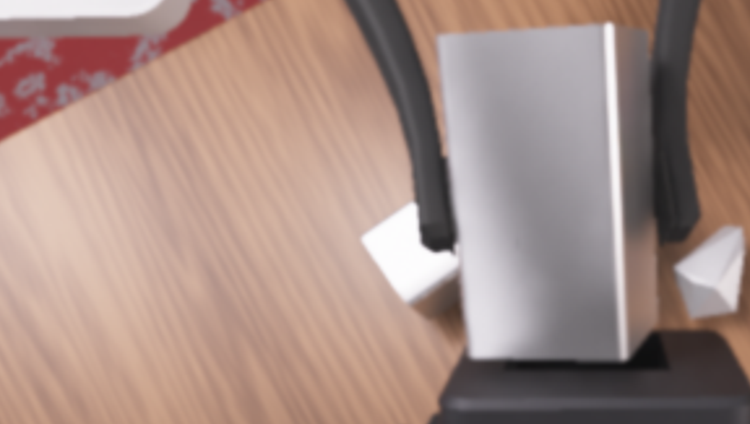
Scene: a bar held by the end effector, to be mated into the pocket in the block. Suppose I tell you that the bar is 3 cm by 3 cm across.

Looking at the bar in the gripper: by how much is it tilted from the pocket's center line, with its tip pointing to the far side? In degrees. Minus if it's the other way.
1
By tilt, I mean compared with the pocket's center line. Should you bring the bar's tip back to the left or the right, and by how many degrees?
The left, 3°
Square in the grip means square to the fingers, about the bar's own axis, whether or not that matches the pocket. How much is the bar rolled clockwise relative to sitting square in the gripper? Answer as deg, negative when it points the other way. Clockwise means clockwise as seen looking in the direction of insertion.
27
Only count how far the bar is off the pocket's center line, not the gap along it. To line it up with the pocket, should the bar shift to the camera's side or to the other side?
the other side
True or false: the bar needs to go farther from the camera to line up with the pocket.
True
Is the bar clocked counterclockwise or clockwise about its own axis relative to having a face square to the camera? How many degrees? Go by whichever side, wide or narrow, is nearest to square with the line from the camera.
Clockwise, 17°
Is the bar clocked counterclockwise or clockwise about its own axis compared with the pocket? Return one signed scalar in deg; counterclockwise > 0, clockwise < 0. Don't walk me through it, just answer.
-15
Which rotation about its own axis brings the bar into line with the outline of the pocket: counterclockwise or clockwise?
Counterclockwise
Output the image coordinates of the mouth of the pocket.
(587, 349)
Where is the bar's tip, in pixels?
(567, 337)
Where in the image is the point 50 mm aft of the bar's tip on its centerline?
(548, 55)
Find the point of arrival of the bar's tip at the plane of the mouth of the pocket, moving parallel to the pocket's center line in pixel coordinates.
(567, 356)
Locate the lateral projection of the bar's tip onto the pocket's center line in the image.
(587, 331)
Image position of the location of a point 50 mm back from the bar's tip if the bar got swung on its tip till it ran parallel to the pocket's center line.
(562, 55)
